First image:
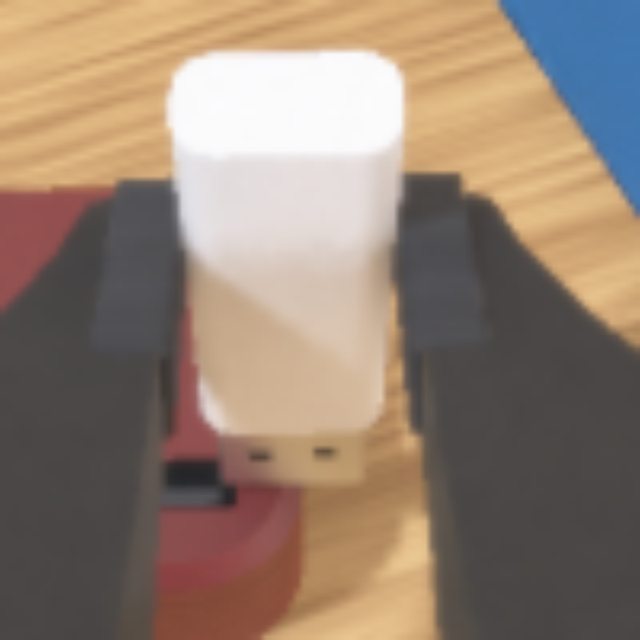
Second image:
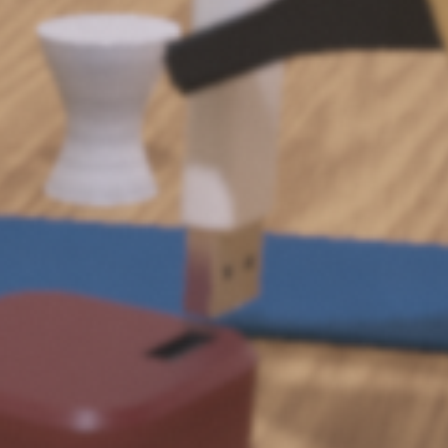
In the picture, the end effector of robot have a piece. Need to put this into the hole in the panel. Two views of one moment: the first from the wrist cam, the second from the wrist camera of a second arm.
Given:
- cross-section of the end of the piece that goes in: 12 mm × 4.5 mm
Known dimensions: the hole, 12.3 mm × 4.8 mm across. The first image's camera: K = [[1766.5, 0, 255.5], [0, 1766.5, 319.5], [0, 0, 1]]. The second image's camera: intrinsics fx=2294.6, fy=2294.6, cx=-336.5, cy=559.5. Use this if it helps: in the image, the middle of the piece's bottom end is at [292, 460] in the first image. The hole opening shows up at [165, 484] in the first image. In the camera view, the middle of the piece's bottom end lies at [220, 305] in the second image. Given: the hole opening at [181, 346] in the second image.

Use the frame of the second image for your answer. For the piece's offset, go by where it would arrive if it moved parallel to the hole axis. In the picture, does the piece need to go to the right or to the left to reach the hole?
It needs to go to the left.
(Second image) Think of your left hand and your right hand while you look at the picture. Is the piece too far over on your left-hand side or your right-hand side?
It's too far over on the right-hand side.
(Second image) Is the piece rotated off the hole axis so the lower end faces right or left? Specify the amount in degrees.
0°
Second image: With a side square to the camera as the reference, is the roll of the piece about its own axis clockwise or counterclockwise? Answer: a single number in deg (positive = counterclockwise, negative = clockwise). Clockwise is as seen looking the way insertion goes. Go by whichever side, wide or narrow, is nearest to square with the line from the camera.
-30
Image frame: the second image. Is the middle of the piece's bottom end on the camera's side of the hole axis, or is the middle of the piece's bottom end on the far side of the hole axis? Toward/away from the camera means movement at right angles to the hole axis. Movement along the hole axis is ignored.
Far side
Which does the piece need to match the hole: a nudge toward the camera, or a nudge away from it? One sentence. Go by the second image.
It needs a nudge toward the camera.
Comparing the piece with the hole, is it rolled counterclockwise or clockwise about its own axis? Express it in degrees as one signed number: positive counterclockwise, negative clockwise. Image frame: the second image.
-1
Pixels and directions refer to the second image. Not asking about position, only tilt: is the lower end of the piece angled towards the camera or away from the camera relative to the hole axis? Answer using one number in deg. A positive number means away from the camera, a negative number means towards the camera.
0
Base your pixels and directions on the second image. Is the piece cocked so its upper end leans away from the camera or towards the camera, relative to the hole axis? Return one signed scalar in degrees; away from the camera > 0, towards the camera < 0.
0
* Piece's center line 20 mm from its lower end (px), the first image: [290, 342]
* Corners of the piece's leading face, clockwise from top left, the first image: [221, 437], [362, 435], [364, 483], [221, 485]
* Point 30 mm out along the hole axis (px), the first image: [135, 304]
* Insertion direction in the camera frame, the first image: [0.02, 0.51, 0.86]
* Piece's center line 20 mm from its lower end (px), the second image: [230, 157]
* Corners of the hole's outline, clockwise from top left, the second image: [139, 355], [189, 330], [221, 337], [172, 362]
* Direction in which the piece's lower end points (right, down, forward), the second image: [0.04, 0.91, 0.42]
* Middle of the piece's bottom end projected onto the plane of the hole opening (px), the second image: [219, 323]
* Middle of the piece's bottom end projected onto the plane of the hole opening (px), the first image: [292, 472]
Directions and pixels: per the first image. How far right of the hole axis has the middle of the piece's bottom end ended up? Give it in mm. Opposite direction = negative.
11.0
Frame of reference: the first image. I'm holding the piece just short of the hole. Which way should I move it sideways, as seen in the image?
Left.
